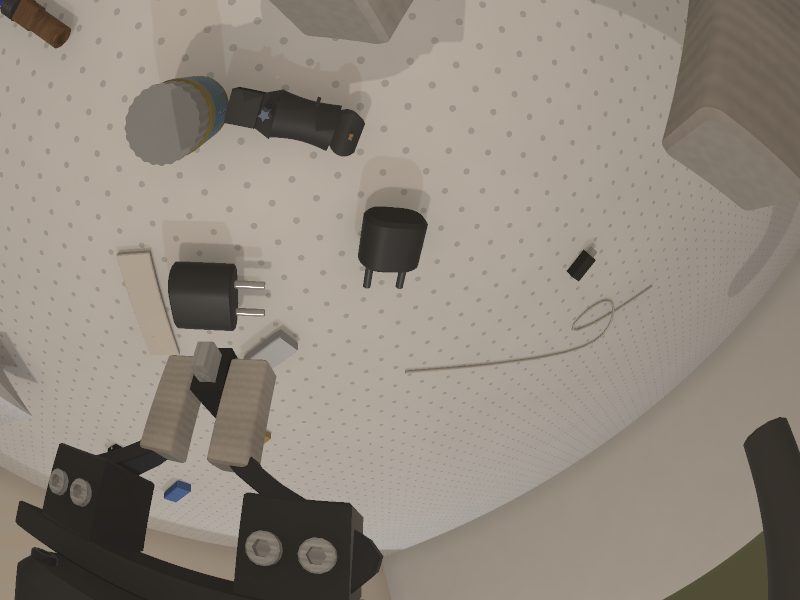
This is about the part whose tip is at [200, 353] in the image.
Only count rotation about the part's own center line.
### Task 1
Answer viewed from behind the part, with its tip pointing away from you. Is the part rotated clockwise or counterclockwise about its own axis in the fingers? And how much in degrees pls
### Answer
Clockwise, 5 degrees
